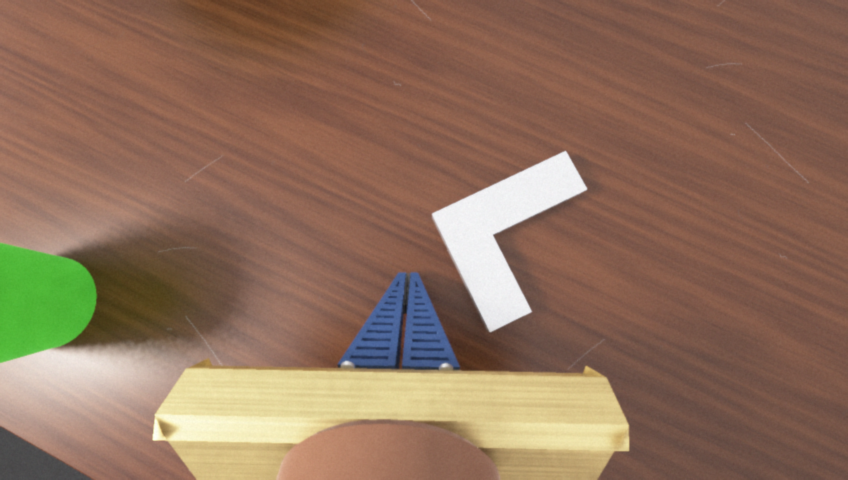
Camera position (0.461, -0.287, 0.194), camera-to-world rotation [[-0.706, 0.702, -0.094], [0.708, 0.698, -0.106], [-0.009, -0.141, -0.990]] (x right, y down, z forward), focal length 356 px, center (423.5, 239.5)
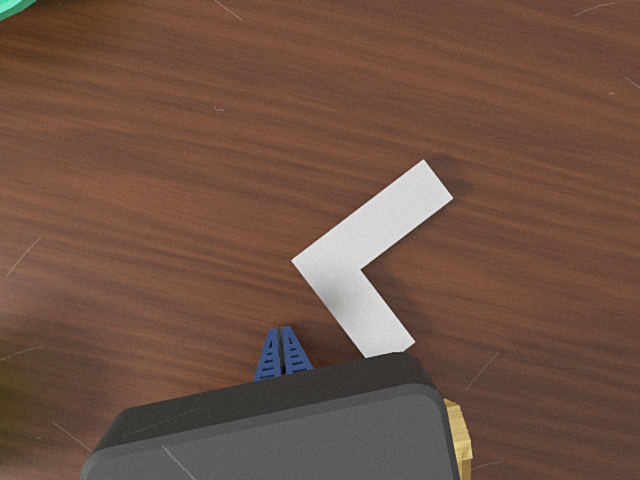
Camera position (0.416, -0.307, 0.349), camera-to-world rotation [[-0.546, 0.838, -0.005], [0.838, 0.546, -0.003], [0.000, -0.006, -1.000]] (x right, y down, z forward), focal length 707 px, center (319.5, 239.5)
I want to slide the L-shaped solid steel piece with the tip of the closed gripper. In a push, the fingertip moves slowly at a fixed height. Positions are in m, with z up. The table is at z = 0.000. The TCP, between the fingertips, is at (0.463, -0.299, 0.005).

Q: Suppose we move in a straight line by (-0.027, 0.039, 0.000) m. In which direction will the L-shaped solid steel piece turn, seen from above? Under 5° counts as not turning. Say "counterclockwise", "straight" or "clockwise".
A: counterclockwise
